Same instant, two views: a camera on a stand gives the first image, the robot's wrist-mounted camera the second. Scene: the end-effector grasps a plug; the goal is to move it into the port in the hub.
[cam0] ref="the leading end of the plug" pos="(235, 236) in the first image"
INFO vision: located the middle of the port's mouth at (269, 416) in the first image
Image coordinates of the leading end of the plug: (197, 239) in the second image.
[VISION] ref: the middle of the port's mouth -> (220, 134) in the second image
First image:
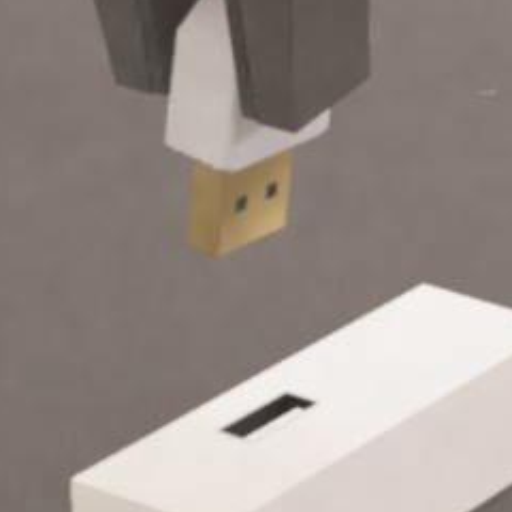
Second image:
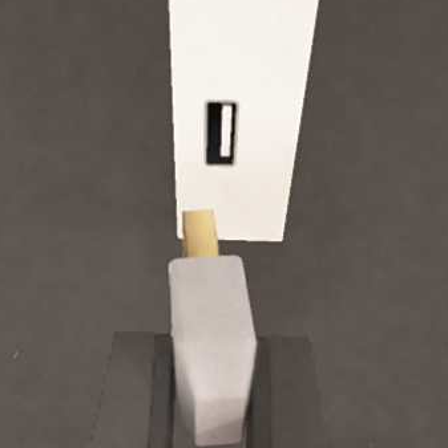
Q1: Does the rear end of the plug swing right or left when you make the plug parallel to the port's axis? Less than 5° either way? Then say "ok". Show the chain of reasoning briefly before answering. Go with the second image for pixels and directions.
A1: Tip at (197, 239)
30 mm back along its center line: (217, 410)
If it were straight, that would be at (188, 413)
The difference has a component of 29.5 px right
At about 8.1 px/mm, that's 29.5 / 8.1 = 3.6 mm
Its rear end leans asin(3.6 / 30) = 7° that way, so its tip points left
Answer: left

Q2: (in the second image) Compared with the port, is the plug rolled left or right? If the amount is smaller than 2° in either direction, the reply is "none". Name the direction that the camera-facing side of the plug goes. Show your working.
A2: Across its tip, its midline runs from (182, 240) to (212, 238)
Matched to the port, that would run from (182, 240) to (212, 238)
So it's rolled about 0°
Answer: none

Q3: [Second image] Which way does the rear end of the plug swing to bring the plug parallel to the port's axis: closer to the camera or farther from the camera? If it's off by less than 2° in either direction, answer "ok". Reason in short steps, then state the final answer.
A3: If it were straight, the plug would be seen about 45° from end-on
It's seen about 44° from end-on
Its rear end leans 45 - 44 = 1° closer to the camera, so its tip points farther from the camera
Answer: ok

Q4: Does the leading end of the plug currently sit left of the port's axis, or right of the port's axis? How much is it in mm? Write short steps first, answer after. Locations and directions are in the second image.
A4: Tip at (197, 239), port at (220, 134)
Gap along the axis ≈ 22.3 mm
Pushed straight in, it lands at (202, 144)
Its miss has a component of 17.7 px left
Scale that way ≈ 5.97 px/mm
Offset = 17.7 / 5.97 = 3.0 mm
Answer: 3.0 mm left

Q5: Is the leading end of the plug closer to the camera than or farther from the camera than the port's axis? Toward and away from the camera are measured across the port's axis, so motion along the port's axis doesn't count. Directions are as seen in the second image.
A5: farther

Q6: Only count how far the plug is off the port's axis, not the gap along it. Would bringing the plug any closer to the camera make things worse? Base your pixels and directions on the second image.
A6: No

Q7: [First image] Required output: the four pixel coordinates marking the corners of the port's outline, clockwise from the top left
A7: (217, 431), (286, 392), (319, 402), (251, 442)

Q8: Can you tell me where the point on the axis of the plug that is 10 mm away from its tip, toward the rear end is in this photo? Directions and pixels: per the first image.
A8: (244, 155)

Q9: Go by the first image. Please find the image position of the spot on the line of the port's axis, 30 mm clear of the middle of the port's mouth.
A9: (268, 172)

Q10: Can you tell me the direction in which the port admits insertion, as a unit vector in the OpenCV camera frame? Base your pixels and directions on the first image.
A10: [-0.05, 0.95, 0.32]

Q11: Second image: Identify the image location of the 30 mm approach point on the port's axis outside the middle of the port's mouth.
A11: (216, 269)

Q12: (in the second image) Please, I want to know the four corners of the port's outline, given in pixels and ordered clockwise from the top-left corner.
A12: (206, 101), (236, 102), (233, 165), (206, 164)

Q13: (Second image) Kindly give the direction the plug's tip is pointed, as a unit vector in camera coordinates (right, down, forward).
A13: [-0.09, -0.81, 0.58]

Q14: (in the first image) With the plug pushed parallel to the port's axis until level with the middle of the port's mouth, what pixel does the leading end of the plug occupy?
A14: (236, 416)

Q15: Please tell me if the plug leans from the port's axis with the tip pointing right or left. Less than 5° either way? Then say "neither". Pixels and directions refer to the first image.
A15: left

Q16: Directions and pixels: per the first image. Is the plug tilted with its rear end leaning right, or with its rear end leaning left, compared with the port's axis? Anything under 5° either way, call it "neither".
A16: right
